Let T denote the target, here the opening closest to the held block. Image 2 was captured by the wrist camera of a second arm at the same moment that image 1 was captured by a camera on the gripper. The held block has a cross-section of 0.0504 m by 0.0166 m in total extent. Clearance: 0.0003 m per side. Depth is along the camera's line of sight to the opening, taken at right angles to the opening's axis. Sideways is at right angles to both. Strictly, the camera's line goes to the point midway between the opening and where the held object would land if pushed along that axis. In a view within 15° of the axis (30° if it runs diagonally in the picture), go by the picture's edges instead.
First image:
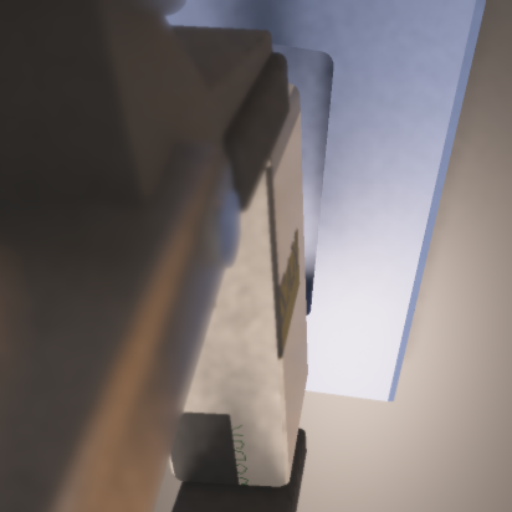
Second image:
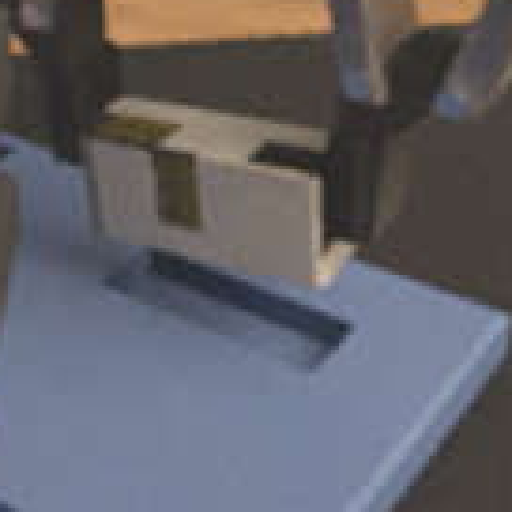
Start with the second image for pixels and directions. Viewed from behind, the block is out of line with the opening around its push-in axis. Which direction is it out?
Counterclockwise
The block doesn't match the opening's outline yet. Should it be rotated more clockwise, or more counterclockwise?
It should be rotated more clockwise.
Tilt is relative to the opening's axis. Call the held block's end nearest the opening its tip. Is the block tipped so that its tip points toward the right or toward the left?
Its tip points toward the right.
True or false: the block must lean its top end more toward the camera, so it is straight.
True
